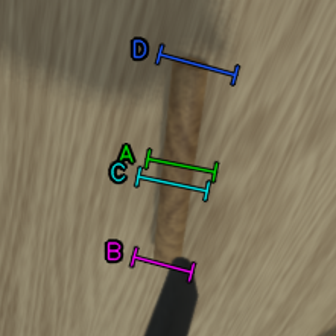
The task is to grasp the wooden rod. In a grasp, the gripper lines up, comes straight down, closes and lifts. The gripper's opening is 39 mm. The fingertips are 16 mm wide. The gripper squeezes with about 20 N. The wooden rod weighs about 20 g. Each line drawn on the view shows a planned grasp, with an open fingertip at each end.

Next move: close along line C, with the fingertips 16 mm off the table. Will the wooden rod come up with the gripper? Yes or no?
No
